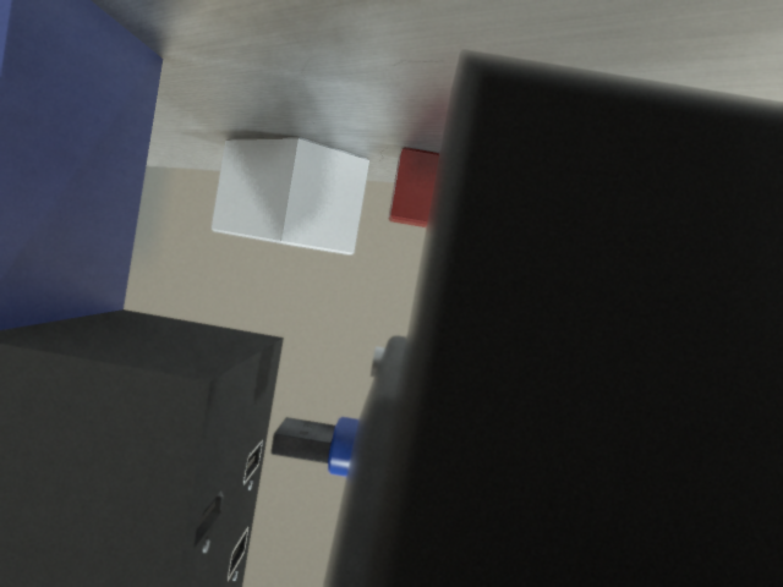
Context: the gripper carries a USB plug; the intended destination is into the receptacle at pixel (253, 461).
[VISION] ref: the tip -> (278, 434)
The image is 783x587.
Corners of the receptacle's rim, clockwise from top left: (262, 441), (258, 463), (244, 482), (248, 458)
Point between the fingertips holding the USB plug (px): (418, 448)
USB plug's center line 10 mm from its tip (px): (324, 442)
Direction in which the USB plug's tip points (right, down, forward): [-0.99, -0.15, 0.04]
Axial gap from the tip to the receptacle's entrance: 5.2 mm
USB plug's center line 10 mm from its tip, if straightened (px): (324, 443)
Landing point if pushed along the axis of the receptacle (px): (254, 430)

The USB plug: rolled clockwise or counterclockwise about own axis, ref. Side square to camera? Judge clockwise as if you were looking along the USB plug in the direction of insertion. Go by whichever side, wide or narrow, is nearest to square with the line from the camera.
Counterclockwise

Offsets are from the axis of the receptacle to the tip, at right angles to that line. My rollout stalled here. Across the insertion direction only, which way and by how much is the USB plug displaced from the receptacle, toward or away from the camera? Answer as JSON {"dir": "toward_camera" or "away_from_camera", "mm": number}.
{"dir": "toward_camera", "mm": 7.1}

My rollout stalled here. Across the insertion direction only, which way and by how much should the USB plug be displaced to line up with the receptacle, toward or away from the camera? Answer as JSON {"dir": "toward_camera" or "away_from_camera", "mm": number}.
{"dir": "away_from_camera", "mm": 7.1}

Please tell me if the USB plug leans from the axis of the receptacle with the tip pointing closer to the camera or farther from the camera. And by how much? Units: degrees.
0°
